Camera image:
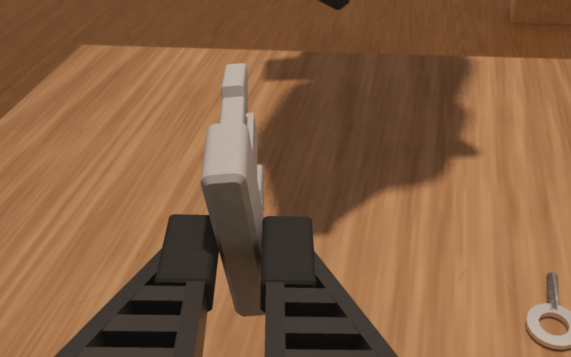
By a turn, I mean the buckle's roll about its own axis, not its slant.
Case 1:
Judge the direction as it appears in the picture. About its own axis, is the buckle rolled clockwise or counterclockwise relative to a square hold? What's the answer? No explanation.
counterclockwise

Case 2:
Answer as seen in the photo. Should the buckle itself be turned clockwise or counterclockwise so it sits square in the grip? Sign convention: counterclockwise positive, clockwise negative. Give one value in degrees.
-7

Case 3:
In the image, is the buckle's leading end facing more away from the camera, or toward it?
away

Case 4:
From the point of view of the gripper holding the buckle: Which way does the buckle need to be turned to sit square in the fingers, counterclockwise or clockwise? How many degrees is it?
clockwise, 7°
